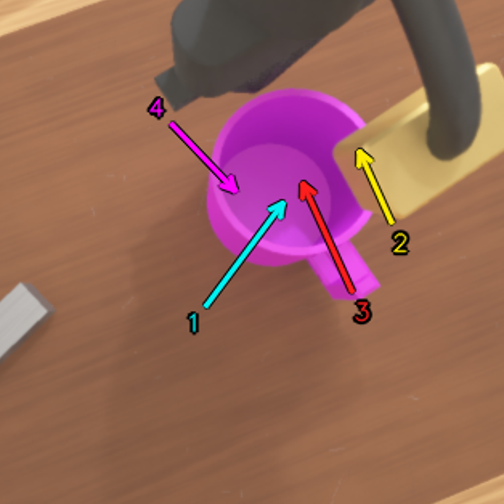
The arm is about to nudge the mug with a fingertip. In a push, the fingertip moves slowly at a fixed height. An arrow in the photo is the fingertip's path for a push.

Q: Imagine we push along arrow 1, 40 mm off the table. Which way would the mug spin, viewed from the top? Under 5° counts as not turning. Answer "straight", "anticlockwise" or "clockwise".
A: straight
